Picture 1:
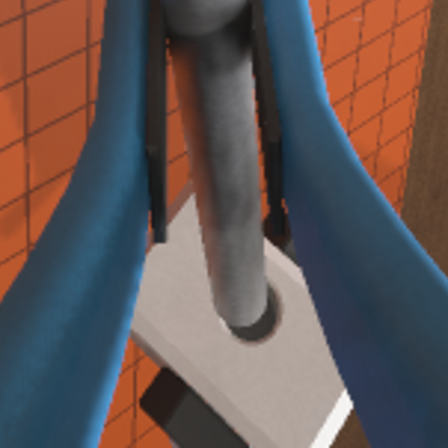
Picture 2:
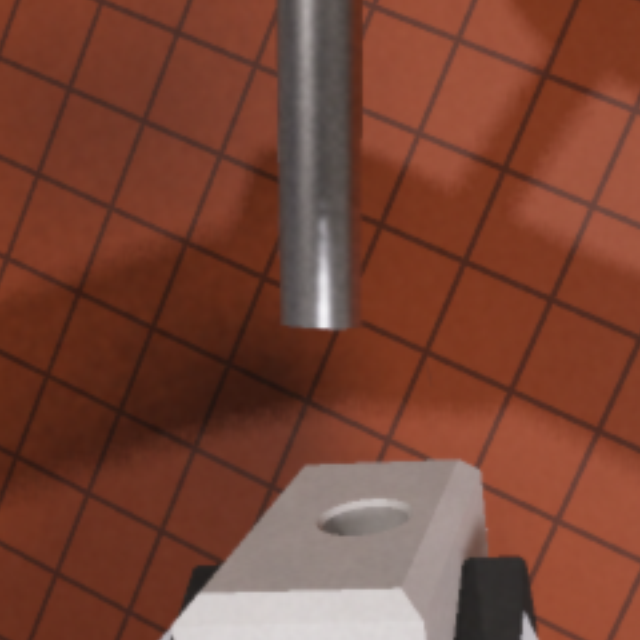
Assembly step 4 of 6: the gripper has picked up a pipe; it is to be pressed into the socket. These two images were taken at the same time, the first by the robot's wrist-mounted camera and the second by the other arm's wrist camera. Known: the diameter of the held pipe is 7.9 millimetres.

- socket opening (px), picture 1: (250, 307)
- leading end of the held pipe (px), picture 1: (239, 295)
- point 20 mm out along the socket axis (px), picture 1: (253, 288)
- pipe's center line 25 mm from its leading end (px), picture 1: (231, 227)
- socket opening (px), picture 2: (365, 516)
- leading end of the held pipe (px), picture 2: (320, 325)
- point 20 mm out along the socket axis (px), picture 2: (338, 330)
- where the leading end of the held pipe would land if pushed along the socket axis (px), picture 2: (349, 514)
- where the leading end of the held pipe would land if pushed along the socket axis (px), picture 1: (238, 314)
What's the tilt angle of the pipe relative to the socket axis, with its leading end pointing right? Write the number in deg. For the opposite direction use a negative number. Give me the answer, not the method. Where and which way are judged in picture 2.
-8
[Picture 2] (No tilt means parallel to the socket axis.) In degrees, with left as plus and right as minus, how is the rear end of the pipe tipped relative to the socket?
-8°
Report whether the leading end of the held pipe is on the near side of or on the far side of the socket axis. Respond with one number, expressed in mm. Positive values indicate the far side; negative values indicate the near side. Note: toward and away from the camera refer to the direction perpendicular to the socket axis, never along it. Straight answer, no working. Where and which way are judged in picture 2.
1.4
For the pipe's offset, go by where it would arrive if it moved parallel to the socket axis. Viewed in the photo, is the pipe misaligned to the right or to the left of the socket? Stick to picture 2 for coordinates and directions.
Left
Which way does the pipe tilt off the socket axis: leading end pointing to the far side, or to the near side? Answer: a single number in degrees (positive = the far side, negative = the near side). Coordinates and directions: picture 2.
-6
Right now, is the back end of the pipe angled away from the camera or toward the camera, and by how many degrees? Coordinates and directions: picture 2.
Away from the camera, 6 degrees
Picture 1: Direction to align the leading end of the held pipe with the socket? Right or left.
right
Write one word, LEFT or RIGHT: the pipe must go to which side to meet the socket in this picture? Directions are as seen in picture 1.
RIGHT
